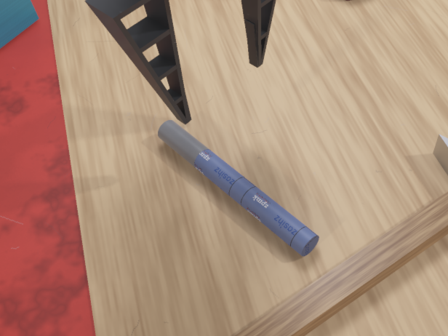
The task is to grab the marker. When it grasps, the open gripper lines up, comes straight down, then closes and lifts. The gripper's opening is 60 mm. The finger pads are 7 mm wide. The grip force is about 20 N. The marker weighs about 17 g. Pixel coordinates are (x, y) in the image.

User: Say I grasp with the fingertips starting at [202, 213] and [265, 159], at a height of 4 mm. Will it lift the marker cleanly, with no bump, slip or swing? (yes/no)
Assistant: yes
